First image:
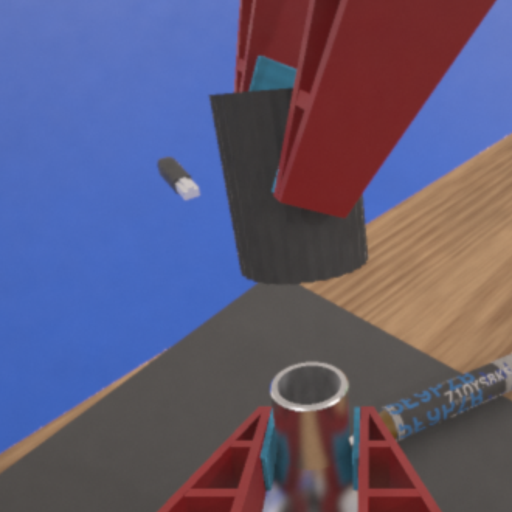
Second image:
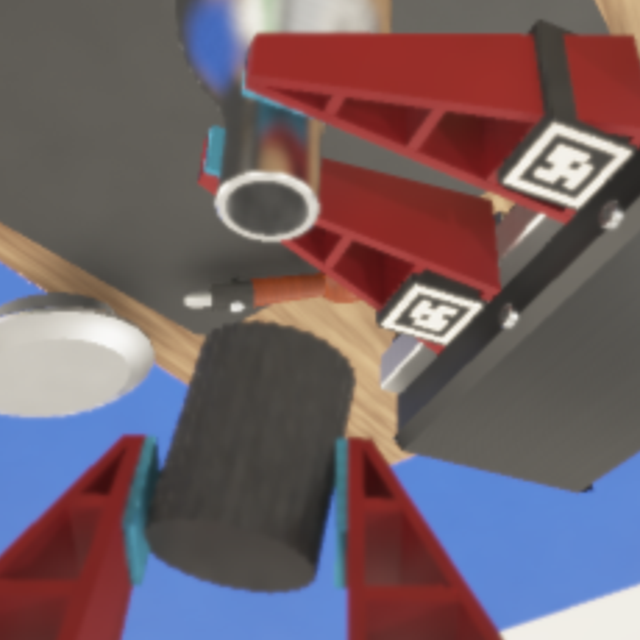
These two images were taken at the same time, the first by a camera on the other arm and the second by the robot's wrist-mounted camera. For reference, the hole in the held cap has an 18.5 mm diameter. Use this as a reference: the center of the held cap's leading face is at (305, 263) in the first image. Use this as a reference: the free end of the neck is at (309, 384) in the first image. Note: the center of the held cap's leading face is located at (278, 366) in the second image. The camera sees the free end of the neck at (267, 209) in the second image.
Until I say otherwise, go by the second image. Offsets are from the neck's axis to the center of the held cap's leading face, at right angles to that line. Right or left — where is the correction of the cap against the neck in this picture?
Left

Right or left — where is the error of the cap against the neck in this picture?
Right

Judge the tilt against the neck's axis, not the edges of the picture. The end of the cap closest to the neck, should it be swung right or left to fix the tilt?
It should be swung left.

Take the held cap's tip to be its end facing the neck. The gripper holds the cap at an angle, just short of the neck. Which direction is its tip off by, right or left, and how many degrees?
Right, 9 degrees

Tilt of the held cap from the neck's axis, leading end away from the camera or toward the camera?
Toward
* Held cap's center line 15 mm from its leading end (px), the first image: (294, 180)
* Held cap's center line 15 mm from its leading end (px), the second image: (254, 457)
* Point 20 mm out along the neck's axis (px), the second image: (258, 306)
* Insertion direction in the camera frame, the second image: [0.03, -0.79, 0.61]
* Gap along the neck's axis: 31 mm
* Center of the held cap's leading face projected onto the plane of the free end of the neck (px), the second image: (289, 210)
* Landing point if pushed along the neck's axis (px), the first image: (314, 394)
